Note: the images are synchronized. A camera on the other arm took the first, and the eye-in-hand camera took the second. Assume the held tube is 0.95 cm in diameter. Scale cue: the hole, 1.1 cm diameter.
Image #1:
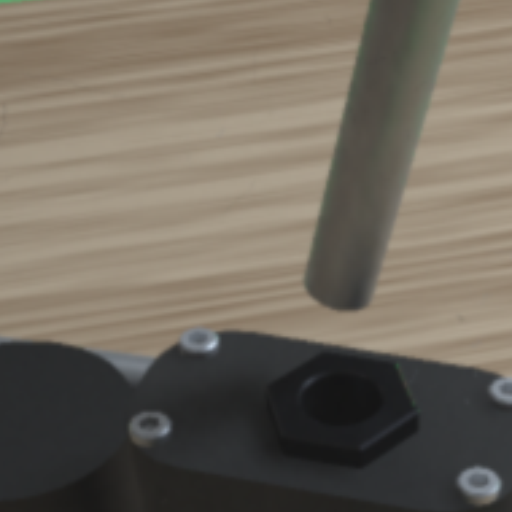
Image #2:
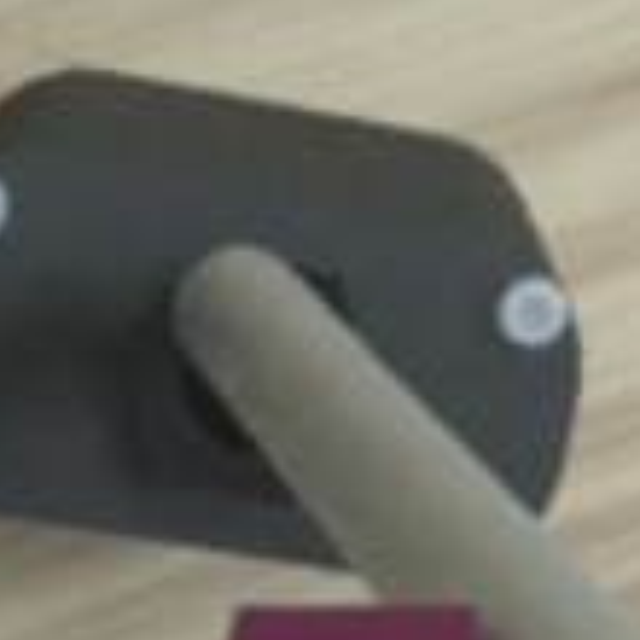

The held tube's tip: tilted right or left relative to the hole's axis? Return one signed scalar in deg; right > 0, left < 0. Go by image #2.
-15
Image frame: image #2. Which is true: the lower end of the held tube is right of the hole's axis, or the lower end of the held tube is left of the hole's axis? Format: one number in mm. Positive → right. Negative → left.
0
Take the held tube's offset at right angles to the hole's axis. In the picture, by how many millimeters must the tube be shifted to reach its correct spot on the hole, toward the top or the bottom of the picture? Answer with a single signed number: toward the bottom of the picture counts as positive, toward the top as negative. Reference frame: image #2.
+9 mm
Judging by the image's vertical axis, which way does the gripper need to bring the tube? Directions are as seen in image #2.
Down
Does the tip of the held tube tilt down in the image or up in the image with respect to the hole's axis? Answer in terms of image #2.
up
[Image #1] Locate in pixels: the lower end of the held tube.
[338, 287]
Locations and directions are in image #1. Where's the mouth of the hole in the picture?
[341, 397]
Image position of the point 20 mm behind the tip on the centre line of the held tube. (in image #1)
[373, 156]
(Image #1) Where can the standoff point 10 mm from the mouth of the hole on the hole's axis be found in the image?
[337, 335]
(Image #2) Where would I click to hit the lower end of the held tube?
[236, 309]
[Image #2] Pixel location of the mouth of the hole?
[249, 387]
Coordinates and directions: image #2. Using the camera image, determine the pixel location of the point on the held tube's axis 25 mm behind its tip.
[327, 413]
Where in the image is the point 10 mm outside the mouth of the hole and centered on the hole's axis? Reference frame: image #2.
[246, 422]
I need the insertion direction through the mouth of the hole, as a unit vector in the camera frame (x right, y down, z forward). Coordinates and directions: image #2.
[-0.11, -0.16, 0.98]
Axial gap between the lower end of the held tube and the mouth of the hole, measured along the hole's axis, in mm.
11 mm
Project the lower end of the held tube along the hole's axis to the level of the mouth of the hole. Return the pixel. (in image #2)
[240, 276]
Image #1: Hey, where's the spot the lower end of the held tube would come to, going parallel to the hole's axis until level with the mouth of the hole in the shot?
[342, 355]
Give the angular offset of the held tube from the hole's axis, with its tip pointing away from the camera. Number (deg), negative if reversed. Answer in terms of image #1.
5
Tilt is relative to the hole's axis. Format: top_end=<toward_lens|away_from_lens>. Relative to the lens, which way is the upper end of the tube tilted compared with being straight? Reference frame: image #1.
top_end=toward_lens
